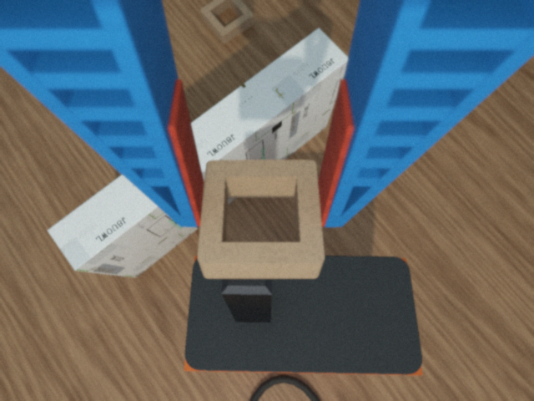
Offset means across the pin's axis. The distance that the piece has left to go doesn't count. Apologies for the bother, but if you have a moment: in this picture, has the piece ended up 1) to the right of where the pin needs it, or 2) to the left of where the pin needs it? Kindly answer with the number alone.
1
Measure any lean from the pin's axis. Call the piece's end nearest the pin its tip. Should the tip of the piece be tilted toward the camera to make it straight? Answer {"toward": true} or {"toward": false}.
{"toward": false}
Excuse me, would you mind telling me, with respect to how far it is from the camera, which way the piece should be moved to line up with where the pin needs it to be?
Nearer the camera
